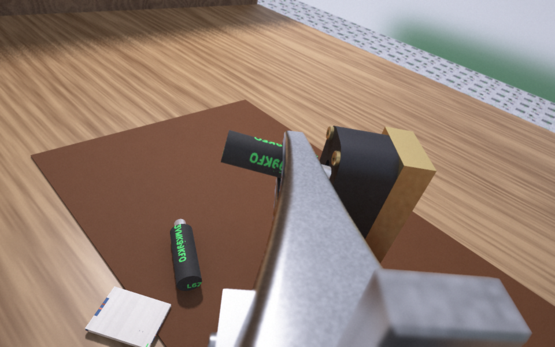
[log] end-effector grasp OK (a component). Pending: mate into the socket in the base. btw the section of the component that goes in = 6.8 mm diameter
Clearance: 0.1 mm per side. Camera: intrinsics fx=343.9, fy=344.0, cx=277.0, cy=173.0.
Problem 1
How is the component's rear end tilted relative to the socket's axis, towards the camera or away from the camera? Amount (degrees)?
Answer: 3° towards
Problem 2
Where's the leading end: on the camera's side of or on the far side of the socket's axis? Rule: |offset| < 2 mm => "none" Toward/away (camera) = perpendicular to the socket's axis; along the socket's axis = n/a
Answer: Camera's side
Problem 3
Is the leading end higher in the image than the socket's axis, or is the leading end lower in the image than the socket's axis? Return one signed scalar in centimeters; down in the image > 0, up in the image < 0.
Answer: +0.31
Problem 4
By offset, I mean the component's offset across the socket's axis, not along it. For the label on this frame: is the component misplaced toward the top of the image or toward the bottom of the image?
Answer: Bottom
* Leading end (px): [328, 174]
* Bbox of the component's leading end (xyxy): [324, 166, 331, 182]
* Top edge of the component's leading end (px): [330, 166]
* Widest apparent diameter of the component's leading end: 16 px
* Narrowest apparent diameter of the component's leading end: 5 px
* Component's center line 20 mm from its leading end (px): [283, 162]
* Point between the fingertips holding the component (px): [289, 158]
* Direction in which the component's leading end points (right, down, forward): [0.95, 0.25, 0.18]
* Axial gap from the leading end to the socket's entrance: 0.30 cm
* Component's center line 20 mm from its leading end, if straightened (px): [282, 167]
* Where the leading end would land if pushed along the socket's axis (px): [334, 175]
